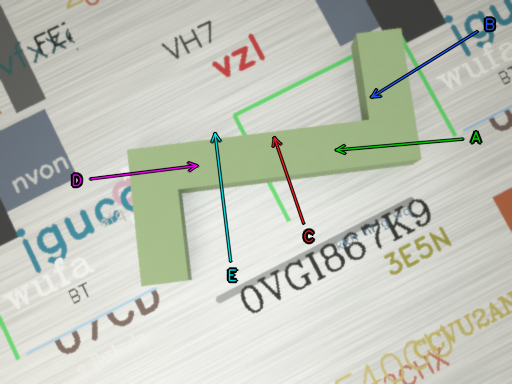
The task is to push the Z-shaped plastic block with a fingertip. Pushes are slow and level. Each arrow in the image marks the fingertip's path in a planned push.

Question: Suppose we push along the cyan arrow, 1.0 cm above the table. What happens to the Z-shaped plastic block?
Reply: It slides, and turns clockwise by about 20° (seen from above).

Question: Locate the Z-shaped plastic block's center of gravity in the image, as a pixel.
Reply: (273, 157)
